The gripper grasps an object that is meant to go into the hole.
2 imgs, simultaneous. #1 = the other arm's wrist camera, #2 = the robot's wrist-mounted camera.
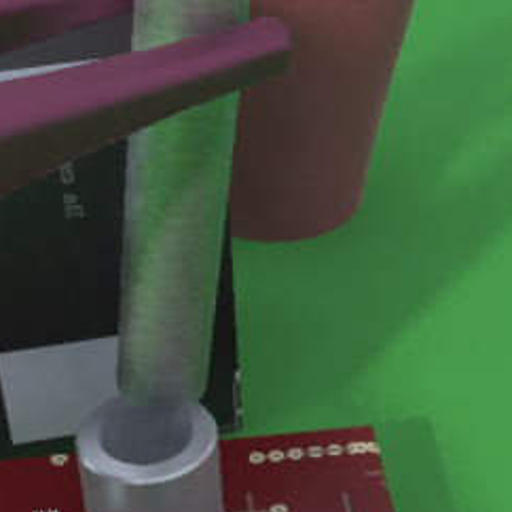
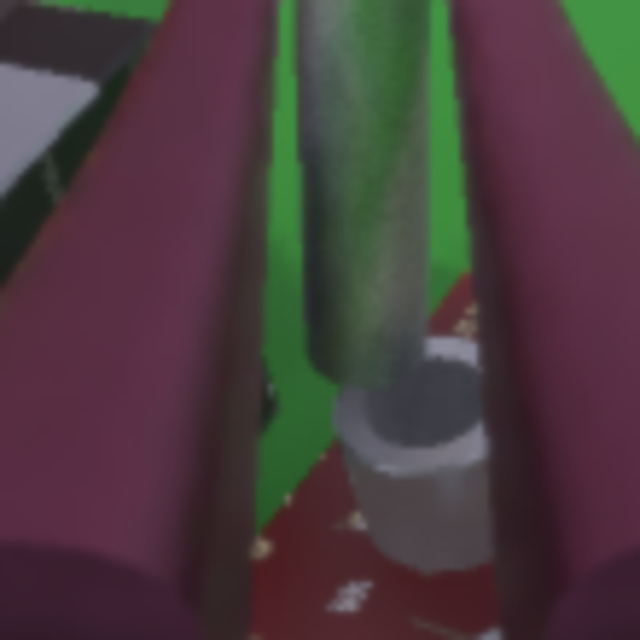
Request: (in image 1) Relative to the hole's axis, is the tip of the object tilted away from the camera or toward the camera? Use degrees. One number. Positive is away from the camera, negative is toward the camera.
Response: 7

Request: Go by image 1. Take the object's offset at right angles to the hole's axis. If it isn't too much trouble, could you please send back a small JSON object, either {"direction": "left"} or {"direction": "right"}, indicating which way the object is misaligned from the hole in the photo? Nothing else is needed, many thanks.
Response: {"direction": "right"}

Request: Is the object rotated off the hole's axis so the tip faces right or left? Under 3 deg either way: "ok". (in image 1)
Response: left

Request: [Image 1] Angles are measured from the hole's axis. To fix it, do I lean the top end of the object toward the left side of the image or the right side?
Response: Left side

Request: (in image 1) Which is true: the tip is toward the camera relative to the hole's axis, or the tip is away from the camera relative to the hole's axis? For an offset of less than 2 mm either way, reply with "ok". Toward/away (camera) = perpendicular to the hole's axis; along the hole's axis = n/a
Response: away

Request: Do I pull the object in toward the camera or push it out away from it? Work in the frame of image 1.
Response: Pull it in toward the camera, 7.2 mm.
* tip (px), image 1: (161, 380)
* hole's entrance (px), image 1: (145, 433)
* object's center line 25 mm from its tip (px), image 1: (174, 217)
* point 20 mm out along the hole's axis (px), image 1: (129, 294)
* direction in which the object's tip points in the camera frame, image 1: [-0.11, 0.68, 0.73]
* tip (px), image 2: (366, 348)
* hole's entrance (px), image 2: (427, 401)
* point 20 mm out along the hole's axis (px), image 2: (387, 239)
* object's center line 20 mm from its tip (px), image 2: (364, 175)
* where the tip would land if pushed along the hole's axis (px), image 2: (370, 362)
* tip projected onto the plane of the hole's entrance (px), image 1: (162, 393)

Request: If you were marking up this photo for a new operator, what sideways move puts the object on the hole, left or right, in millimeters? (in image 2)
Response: Right, 4.0 mm
